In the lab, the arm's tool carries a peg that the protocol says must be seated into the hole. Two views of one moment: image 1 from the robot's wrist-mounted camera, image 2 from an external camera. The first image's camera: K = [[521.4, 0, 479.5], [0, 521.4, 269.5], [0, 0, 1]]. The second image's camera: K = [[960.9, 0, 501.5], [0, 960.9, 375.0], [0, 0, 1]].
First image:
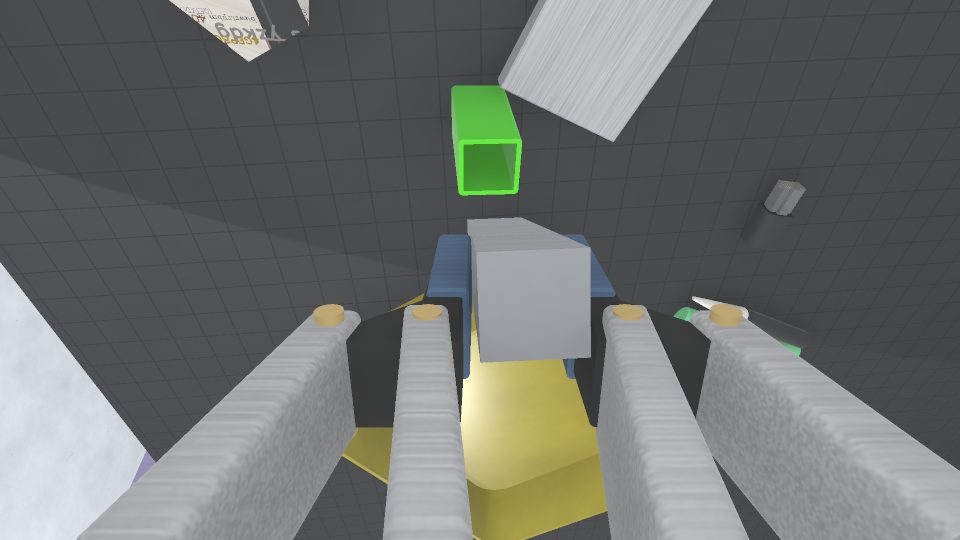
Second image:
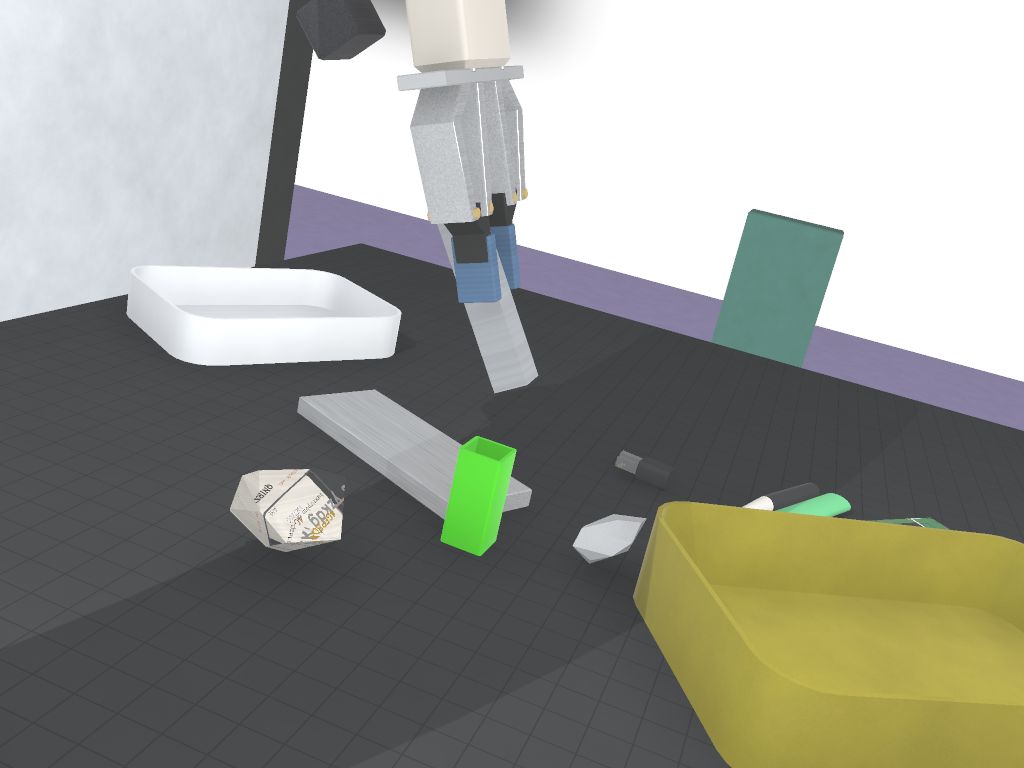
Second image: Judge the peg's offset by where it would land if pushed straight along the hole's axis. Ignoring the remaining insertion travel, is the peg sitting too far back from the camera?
No.
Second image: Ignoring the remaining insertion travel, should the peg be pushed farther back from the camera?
Yes.
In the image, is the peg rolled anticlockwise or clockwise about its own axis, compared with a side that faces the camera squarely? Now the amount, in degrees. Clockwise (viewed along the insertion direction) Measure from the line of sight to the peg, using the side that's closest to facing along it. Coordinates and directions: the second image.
clockwise, 23 degrees
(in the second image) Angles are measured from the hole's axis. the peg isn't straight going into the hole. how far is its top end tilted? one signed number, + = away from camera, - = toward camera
+7°
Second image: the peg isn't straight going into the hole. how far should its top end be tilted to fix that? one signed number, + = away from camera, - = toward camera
-7°
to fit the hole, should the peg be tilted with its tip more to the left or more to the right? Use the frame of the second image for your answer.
left
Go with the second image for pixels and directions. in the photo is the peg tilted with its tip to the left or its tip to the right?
right
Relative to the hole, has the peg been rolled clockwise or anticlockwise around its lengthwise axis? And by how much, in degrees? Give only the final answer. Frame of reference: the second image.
anticlockwise, 1 degree
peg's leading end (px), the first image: [495, 245]
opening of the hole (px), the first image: [489, 167]
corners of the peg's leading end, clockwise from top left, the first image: [467, 219], [521, 217], [522, 270], [469, 273]
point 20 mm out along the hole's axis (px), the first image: [495, 197]
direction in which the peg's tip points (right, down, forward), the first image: [-0.04, -0.15, 0.99]
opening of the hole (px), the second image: [488, 449]
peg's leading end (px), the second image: [516, 384]
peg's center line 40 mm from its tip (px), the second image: [490, 304]
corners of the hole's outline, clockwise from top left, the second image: [463, 448], [478, 437], [513, 449], [499, 460]
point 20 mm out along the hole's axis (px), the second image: [496, 411]
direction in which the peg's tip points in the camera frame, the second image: [0.32, 0.94, 0.15]
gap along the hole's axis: 37.0 mm
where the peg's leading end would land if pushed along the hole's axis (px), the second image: [500, 454]
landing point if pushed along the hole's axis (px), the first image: [484, 185]
